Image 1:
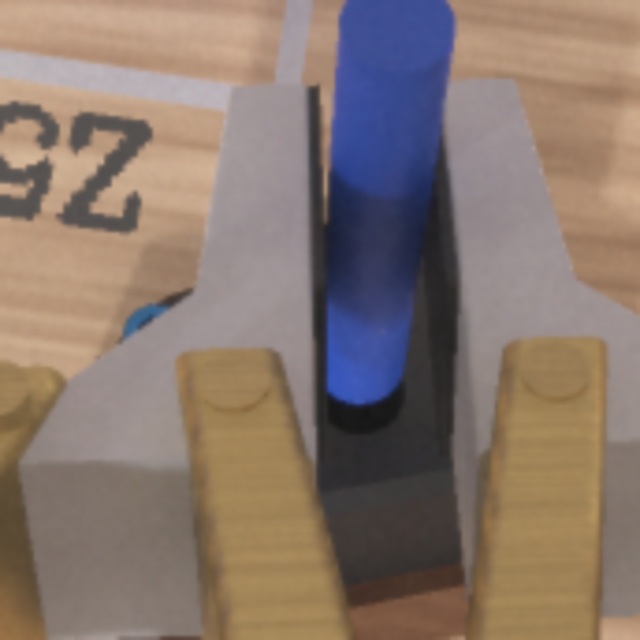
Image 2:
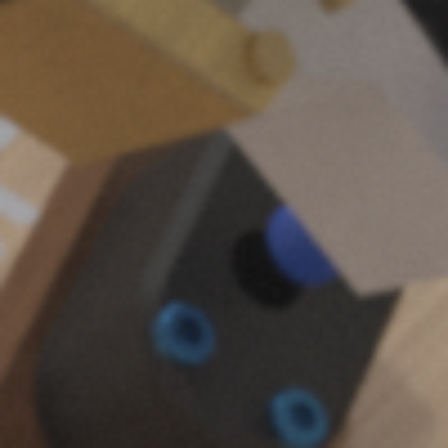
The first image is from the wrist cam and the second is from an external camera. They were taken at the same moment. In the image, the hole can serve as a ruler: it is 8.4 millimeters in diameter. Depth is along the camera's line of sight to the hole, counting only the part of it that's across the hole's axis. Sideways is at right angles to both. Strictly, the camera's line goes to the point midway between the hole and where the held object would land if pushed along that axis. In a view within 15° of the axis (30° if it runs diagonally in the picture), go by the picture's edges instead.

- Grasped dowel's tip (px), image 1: [359, 361]
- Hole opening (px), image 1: [360, 391]
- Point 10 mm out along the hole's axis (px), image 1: [360, 344]
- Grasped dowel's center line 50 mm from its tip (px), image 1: [397, 29]
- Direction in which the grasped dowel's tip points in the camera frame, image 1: [-0.07, 0.65, 0.76]
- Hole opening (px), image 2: [267, 269]
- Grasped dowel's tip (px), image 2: [305, 244]
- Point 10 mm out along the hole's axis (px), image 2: [325, 229]
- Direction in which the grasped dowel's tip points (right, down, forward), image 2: [-0.42, 0.38, 0.82]
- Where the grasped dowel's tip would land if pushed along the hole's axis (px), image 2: [268, 269]
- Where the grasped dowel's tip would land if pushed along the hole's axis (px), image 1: [359, 390]

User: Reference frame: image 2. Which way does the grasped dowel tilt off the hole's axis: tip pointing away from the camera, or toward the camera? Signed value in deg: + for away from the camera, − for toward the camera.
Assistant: 2

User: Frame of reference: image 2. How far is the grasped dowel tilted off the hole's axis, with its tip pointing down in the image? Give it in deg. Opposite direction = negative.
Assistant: -2

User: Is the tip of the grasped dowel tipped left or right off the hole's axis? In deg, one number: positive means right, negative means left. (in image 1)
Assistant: -3

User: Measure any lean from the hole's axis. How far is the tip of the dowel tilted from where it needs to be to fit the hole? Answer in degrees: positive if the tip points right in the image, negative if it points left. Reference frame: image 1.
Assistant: -3°
